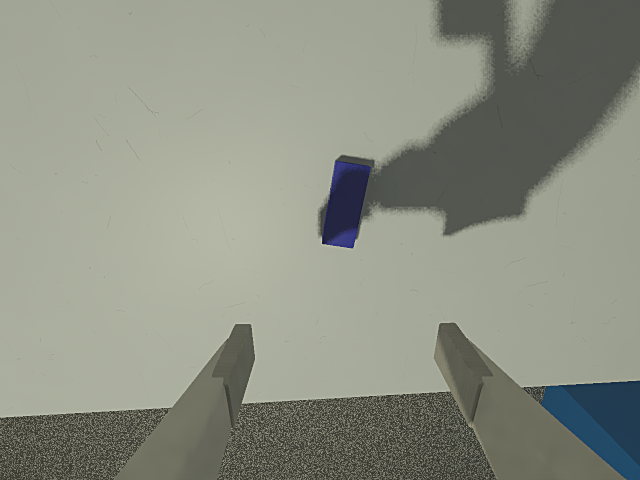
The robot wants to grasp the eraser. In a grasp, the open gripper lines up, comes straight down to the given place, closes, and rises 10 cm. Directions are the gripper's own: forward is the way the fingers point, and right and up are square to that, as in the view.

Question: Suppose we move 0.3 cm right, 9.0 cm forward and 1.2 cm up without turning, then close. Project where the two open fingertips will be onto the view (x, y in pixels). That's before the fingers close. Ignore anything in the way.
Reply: [283, 246] and [395, 246]

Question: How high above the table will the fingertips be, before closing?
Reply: 1.0 cm

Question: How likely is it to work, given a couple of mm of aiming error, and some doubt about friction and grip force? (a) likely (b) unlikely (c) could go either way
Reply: a
